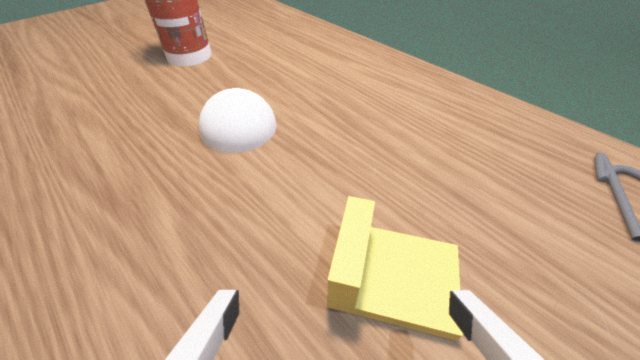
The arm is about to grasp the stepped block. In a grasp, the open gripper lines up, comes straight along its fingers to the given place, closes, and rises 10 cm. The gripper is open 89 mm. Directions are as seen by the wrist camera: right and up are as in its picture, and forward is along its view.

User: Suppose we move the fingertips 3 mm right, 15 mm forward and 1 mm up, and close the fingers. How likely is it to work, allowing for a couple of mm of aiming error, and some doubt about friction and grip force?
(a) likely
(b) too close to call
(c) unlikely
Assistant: c

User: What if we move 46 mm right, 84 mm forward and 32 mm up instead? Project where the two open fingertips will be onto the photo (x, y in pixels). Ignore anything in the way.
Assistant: (337, 208) and (464, 208)

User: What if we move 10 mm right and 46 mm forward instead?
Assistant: (278, 269) and (432, 270)

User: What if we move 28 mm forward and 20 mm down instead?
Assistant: (253, 317) and (425, 318)

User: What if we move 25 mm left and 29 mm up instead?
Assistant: (181, 234) and (390, 235)
